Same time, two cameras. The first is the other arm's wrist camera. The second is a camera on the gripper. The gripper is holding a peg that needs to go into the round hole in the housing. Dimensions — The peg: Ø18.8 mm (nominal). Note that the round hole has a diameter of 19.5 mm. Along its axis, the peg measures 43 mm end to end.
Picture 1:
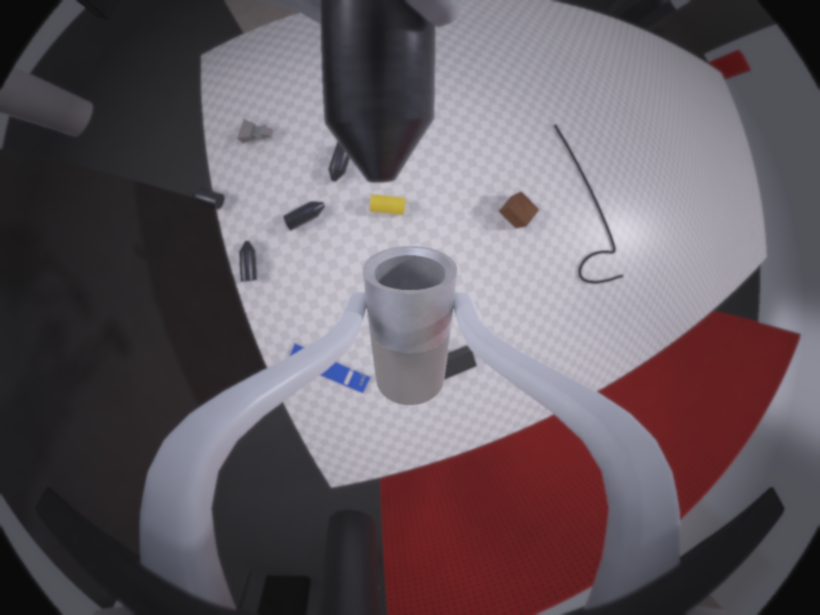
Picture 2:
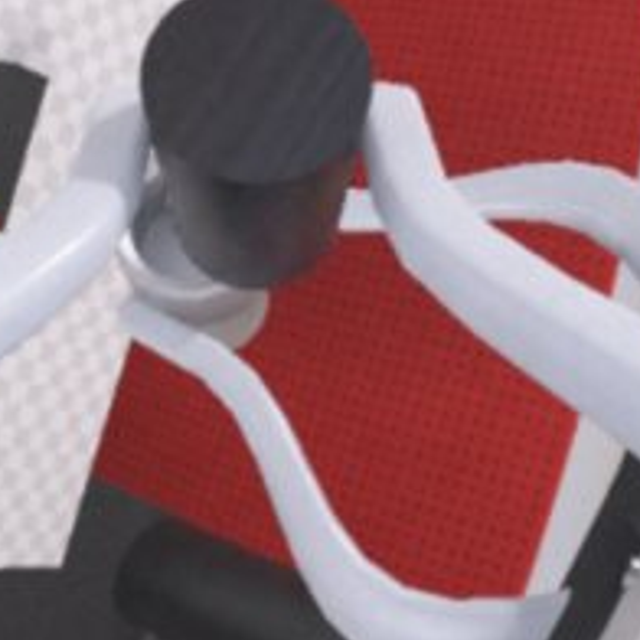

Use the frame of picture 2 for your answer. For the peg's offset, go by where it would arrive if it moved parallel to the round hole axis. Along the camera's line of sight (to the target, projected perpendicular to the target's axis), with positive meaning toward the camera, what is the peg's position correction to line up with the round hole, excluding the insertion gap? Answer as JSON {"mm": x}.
{"mm": -13}
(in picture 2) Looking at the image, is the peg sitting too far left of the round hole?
No
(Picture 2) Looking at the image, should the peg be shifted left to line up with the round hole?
Yes
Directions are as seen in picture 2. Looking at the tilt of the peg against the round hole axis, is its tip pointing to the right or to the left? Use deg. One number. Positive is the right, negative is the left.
0.0
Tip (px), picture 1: (381, 179)
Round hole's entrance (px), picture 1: (410, 266)
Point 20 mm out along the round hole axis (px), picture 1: (410, 194)
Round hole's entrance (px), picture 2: (189, 219)
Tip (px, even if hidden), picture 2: (256, 240)
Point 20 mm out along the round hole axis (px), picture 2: (179, 170)
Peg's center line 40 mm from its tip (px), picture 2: (256, 90)
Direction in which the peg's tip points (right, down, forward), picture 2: [-0.01, 0.41, 0.91]
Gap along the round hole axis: 27 mm
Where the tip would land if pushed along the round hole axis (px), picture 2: (256, 296)
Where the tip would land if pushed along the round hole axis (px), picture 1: (387, 299)
